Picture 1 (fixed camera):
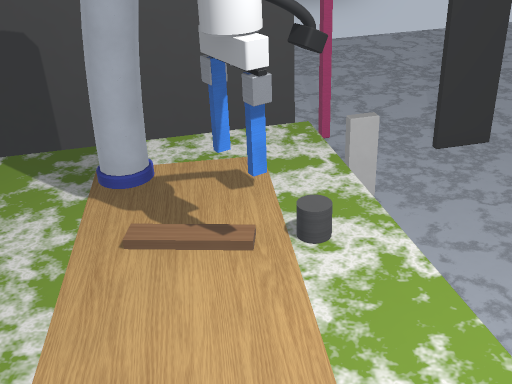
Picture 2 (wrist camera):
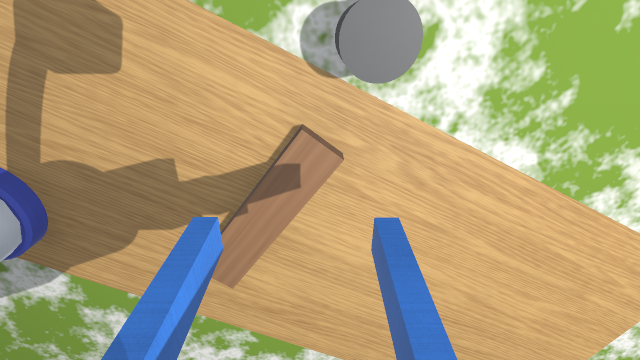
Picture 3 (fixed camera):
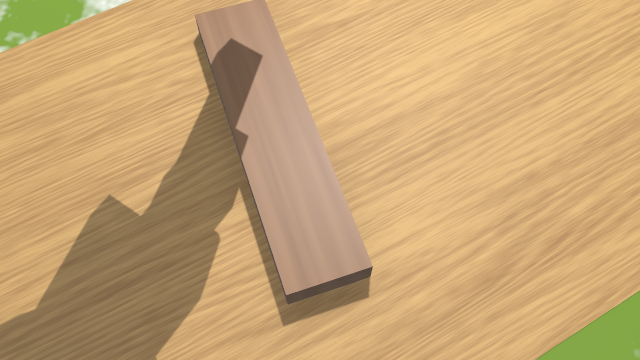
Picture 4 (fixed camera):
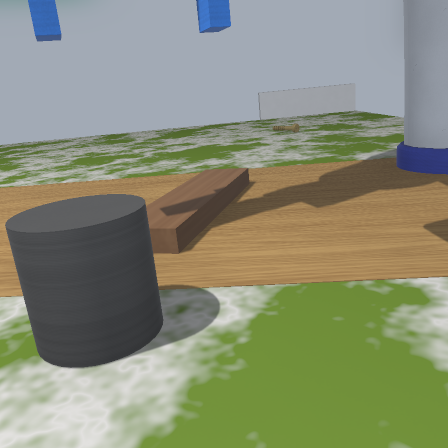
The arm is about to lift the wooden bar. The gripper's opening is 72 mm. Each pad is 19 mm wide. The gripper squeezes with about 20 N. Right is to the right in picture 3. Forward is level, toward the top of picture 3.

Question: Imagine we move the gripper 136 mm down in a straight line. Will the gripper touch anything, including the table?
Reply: Yes.
